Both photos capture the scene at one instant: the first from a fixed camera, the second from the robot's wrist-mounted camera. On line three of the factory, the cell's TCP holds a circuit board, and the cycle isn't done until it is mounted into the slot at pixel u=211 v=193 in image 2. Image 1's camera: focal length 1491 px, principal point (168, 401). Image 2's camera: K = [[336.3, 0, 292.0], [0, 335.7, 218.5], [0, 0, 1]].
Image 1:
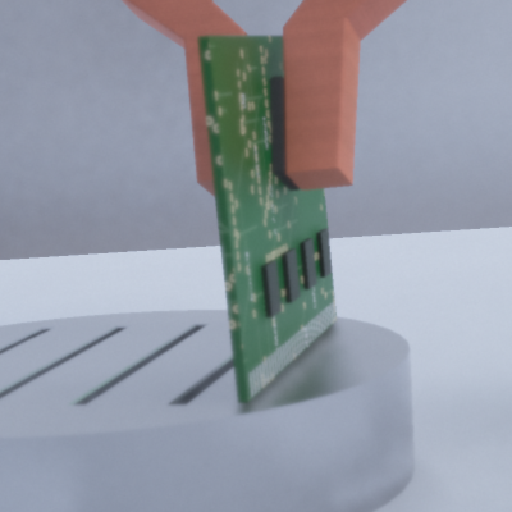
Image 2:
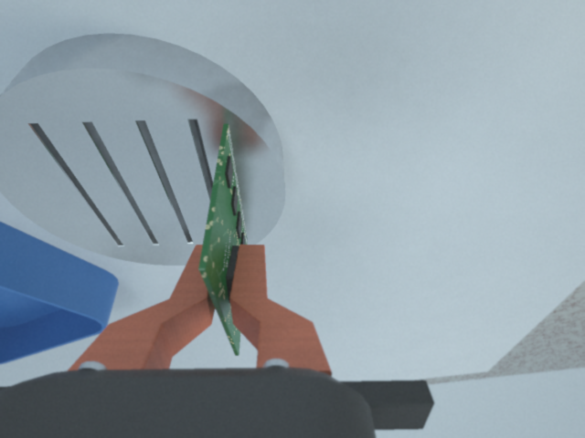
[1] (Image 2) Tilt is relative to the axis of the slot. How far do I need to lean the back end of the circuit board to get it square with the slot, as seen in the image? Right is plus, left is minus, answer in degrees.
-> 3°

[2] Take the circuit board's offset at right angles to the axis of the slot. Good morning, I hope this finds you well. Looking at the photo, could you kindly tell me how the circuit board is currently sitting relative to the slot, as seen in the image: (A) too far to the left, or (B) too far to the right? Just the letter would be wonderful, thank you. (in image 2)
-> B
